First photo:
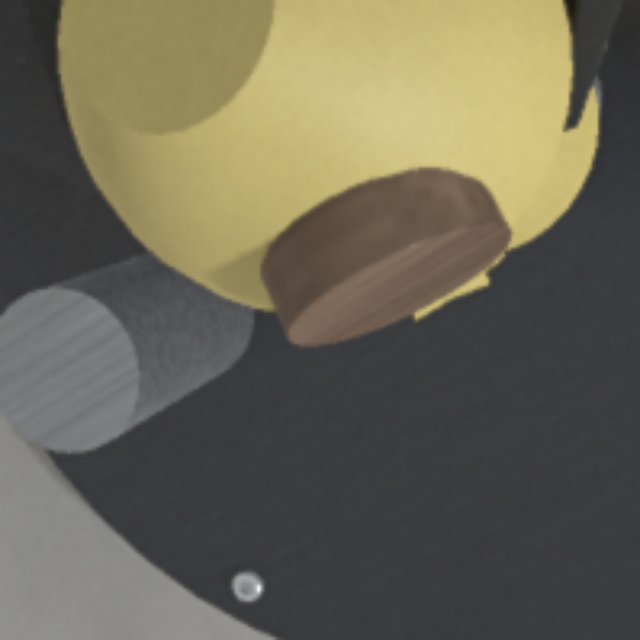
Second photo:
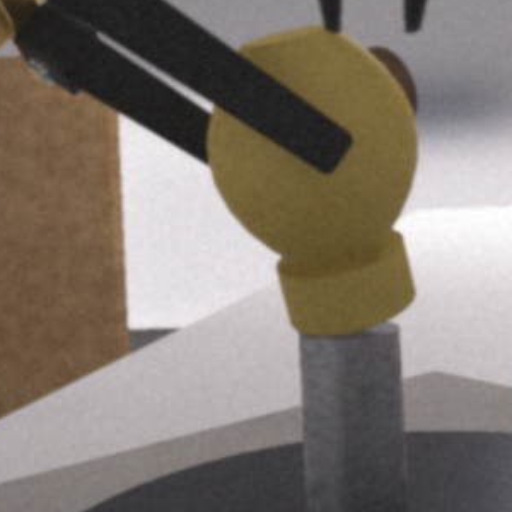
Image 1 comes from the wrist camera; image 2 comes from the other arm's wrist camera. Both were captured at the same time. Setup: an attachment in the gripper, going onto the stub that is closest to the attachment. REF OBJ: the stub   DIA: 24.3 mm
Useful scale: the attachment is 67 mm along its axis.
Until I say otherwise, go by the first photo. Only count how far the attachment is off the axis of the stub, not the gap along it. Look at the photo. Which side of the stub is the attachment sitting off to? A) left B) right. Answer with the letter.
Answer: B
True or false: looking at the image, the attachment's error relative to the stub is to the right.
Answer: True
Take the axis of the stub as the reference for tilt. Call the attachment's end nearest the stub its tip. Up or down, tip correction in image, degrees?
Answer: Up 12°
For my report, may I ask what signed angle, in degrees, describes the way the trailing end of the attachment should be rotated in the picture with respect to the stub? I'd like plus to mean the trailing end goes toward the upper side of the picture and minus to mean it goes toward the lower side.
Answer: -12°
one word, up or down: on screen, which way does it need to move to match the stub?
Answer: up
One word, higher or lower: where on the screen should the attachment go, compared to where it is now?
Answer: higher
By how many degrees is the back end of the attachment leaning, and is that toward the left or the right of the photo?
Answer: 11°, toward the left.
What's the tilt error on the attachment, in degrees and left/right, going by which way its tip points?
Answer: 11° right
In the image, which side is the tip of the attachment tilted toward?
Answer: Right
